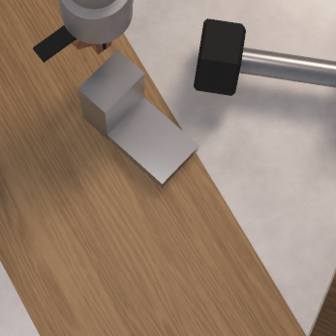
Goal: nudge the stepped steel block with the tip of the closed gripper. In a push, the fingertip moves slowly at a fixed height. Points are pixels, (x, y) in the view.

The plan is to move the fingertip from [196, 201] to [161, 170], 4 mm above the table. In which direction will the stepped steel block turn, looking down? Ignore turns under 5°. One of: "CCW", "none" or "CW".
none
